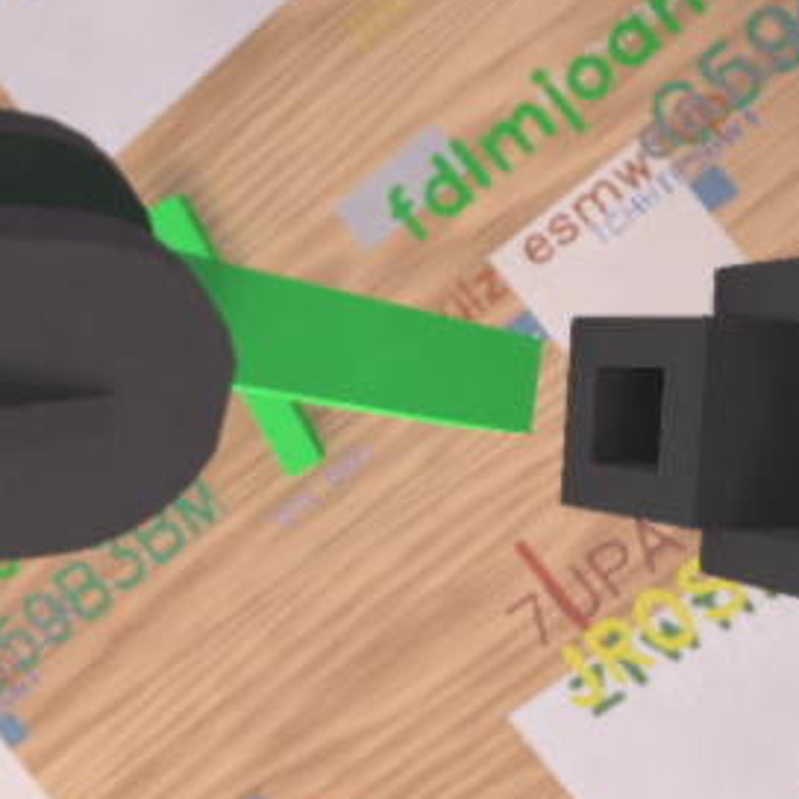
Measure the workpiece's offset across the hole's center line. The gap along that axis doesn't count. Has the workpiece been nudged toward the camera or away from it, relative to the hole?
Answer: Away from it
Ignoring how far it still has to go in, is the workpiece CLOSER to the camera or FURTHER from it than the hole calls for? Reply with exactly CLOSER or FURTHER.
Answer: FURTHER
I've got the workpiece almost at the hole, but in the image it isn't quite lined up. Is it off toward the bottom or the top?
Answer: top
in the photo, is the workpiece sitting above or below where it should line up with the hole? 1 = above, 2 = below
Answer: 1
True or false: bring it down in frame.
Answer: True
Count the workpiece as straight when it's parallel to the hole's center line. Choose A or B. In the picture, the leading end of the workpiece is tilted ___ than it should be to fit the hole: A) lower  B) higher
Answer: A
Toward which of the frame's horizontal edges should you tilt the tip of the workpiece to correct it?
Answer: Toward the top edge
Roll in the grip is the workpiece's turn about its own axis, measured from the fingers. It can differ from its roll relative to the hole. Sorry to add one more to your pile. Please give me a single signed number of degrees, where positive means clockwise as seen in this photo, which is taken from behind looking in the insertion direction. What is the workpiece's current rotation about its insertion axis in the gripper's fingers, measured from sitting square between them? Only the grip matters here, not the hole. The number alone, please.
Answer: -31
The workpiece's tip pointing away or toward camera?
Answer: away
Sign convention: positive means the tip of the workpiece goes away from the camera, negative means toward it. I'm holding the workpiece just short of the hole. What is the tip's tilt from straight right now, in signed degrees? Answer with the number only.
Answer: 15
